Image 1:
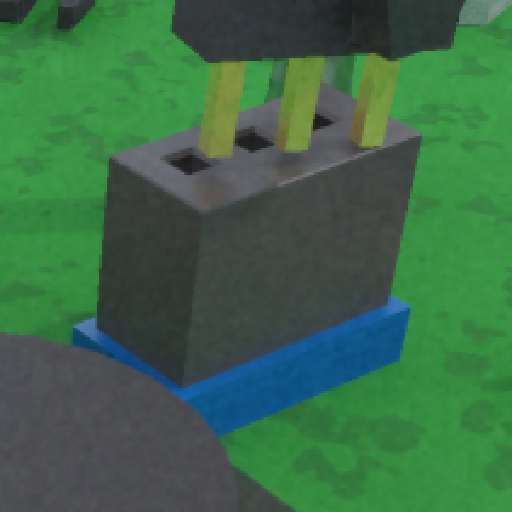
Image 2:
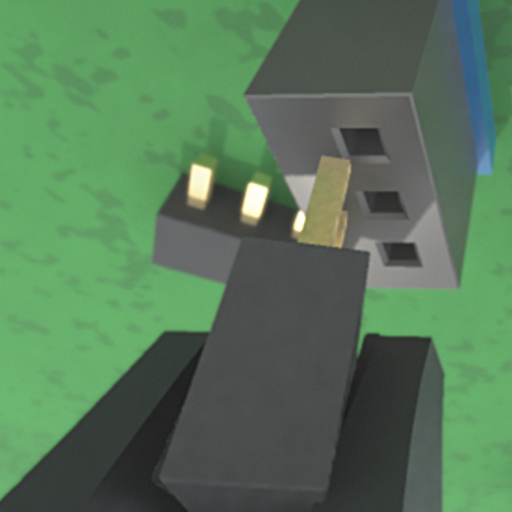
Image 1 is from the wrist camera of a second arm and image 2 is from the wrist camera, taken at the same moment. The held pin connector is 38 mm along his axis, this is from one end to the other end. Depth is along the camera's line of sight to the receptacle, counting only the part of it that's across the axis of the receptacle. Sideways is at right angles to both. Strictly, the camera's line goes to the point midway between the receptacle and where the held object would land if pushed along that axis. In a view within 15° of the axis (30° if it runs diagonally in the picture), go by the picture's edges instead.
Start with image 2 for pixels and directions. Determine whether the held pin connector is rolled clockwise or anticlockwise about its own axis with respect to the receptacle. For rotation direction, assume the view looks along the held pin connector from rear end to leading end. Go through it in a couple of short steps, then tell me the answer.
Across its leading end, its midline runs from (321, 214) to (346, 218)
Matched to the receptacle, that would run from (321, 216) to (346, 215)
So it's rolled about 18° clockwise
=> Clockwise
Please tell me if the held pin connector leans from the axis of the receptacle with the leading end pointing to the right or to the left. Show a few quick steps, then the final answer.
Leading end at (334, 216)
30 mm back along its center line: (280, 439)
If it were straight, that would be at (258, 430)
The difference has a component of 23.2 px to the right
At about 9.35 px/mm, that's 23.2 / 9.35 = 2.5 mm
Its rear end leans asin(2.5 / 30) = 5° that way, so its leading end points to the left
=> Left
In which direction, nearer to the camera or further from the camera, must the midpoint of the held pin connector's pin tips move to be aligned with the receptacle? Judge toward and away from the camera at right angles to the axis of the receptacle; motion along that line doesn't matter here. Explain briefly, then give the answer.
Image 2: leading end at (334, 216), receptacle at (382, 205)
Image 1: leading end at (290, 146), receptacle at (253, 138)
Let g be the gap along the axis, d the offset away from image 2's camera, and s the offset to the right in image 2
s ≈ -6.0 mm
In image 2 it looks 3.2 mm out along the axis: 0.79 g + 0.61 d + 0.03 s = 3.2
In image 1 it looks 5.5 mm across the axis (right is positive): 0.94 d - 0.34 s = 5.5
Solving: g = 1.4 mm, d = 3.7 mm
=> Nearer
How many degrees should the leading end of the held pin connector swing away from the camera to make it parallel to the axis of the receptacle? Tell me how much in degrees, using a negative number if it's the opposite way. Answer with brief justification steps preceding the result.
If it were straight, the held pin connector would be seen about 54° from end-on
It's seen about 58° from end-on
Its rear end leans 58 - 54 = 4° further from the camera, so its leading end points nearer to the camera
=> 4
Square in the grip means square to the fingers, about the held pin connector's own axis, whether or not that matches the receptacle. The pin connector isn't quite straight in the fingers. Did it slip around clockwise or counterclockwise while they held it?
It slipped around clockwise, 18 degrees.
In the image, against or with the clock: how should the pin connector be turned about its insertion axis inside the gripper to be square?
against the clock
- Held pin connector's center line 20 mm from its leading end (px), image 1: (316, 6)
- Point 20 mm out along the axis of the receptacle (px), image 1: (271, 5)
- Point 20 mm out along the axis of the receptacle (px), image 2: (346, 333)
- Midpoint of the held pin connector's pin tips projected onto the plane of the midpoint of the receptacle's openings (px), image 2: (336, 209)
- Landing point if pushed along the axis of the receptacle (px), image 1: (289, 155)
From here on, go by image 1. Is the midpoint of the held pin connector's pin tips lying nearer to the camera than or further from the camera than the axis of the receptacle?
Nearer
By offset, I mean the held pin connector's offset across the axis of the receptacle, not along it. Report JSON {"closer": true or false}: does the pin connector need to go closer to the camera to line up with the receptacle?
{"closer": false}
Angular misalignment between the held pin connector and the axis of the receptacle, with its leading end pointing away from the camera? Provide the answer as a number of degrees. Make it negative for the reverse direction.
-6
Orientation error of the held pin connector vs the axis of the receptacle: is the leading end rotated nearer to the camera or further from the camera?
Nearer
